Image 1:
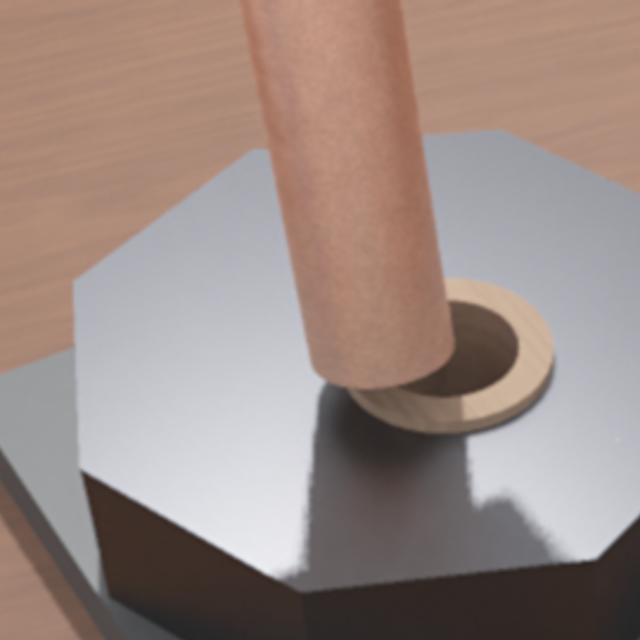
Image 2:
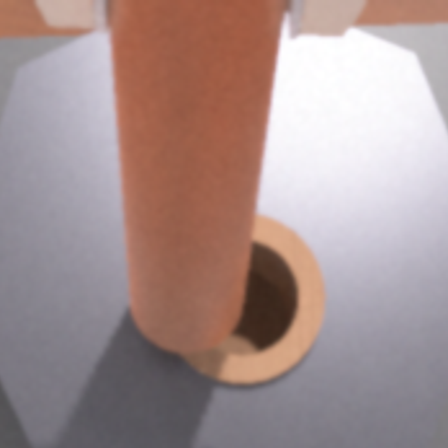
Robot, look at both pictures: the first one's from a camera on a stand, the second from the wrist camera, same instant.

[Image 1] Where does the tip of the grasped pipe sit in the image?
x=382, y=351
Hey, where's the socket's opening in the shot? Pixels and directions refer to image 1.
x=446, y=347
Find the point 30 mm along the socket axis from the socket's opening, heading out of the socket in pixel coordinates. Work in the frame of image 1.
x=437, y=200
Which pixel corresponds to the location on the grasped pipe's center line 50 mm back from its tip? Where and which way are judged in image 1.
x=329, y=51
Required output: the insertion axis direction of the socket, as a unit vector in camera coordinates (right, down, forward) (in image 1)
[-0.06, 0.66, 0.75]
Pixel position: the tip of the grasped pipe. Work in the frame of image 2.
x=186, y=299
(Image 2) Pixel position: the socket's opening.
x=242, y=297
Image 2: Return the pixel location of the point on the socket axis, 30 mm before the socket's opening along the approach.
x=250, y=265
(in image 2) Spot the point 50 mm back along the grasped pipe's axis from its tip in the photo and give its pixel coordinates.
x=191, y=161
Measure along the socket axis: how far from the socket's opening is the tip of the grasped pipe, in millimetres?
5.3 mm
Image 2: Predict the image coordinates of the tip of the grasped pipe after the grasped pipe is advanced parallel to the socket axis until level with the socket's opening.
x=186, y=304
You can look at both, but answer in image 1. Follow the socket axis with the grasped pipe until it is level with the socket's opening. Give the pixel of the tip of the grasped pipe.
x=384, y=376
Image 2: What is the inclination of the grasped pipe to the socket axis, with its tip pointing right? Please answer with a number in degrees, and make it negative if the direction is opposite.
-1
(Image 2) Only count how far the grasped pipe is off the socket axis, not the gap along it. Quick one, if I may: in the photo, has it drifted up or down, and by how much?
Down, 1.4 mm
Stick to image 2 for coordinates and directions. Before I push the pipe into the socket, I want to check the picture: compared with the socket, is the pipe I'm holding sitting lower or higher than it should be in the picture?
lower
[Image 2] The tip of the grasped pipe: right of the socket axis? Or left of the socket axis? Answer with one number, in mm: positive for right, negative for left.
-11.7
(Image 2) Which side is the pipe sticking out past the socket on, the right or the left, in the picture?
left
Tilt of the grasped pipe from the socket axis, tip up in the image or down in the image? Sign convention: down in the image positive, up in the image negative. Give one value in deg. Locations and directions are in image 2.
14
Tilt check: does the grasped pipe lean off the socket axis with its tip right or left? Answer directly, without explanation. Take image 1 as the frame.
right
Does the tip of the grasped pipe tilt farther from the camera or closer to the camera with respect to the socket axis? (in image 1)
closer
